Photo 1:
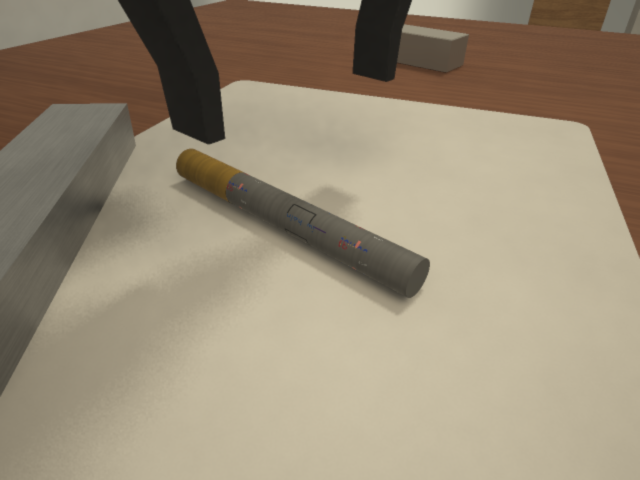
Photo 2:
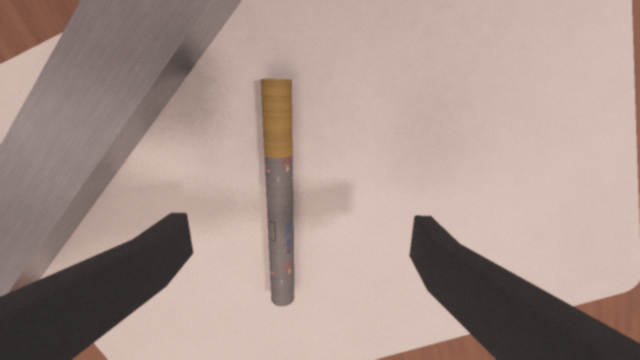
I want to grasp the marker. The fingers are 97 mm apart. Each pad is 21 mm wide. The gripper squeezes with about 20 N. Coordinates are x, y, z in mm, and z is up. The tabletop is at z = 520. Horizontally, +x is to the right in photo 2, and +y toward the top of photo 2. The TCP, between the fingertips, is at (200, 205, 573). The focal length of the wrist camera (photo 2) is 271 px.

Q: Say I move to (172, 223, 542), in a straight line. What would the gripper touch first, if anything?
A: Nothing

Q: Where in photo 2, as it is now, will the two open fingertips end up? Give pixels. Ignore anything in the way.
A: (160, 173) and (344, 175)

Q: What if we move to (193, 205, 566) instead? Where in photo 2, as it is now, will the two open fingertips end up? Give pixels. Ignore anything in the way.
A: (183, 226) and (393, 229)

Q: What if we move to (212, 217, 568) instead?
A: (218, 203) and (437, 206)

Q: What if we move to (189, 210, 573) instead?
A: (164, 224) and (387, 226)

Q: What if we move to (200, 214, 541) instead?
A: (215, 188) and (395, 190)
